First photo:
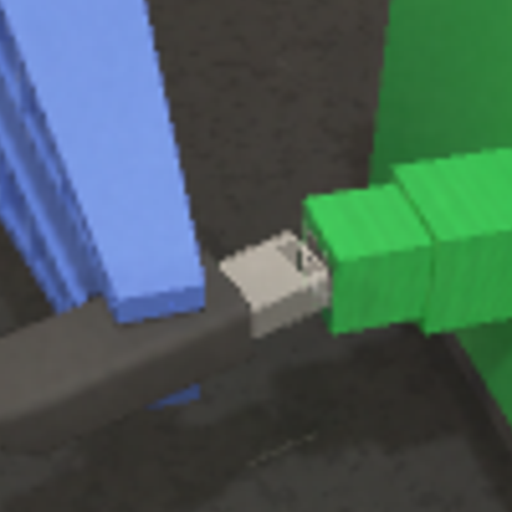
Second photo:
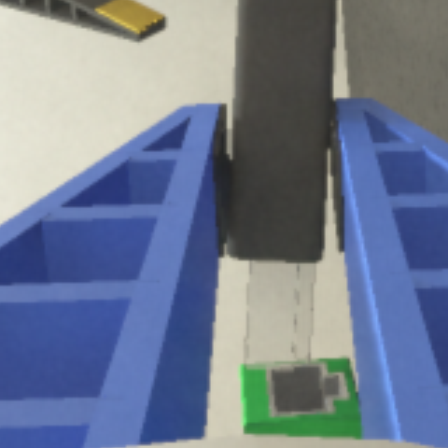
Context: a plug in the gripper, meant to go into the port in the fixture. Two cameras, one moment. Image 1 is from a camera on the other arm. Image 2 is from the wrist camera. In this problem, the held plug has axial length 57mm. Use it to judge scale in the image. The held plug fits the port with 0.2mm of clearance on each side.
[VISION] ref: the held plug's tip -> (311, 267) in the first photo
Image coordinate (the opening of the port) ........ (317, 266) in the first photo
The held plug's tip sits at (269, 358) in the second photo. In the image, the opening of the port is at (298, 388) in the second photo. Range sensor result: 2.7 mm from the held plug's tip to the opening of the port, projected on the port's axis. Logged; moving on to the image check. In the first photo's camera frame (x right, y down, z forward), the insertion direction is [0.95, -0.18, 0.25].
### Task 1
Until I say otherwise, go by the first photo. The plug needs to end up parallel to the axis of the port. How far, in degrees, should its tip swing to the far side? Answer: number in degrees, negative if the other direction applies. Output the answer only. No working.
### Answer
-6
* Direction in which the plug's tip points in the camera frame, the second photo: [-0.05, 0.99, 0.13]
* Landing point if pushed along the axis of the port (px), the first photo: (327, 264)
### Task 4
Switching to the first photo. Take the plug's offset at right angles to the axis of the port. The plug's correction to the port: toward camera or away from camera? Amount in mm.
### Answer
Away from camera, 5.4 mm.
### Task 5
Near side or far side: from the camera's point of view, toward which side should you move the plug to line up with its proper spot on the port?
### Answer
Far side
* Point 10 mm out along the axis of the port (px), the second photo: (296, 322)
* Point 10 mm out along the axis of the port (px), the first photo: (259, 277)
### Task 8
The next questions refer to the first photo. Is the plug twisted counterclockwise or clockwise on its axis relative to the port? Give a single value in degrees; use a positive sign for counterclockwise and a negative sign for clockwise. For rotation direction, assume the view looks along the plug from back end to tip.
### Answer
-3
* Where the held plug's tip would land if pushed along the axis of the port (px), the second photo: (270, 375)
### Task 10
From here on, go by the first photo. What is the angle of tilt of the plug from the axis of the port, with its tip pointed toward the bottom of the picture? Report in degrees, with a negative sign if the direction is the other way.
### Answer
-13
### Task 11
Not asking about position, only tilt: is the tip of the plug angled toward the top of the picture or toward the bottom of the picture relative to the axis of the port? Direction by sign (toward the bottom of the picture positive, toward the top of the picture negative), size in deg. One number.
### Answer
-13
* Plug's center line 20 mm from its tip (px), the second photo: (276, 215)
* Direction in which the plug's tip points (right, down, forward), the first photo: [0.86, -0.40, 0.32]
